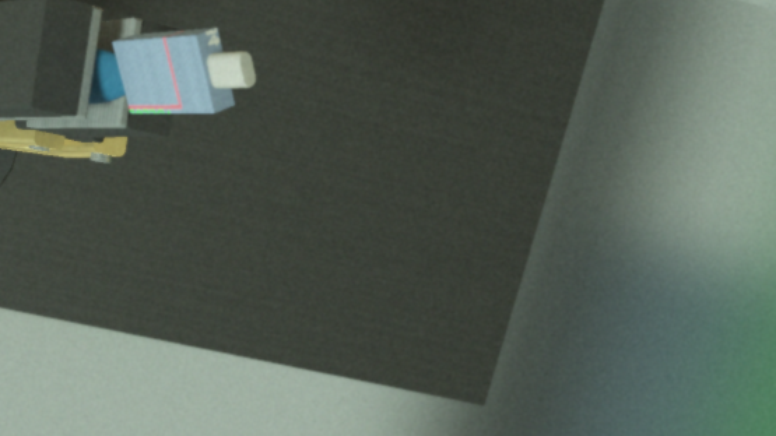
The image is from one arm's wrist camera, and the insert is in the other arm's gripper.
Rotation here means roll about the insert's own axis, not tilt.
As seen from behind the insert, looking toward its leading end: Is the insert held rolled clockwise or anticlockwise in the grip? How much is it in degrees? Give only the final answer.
28° clockwise
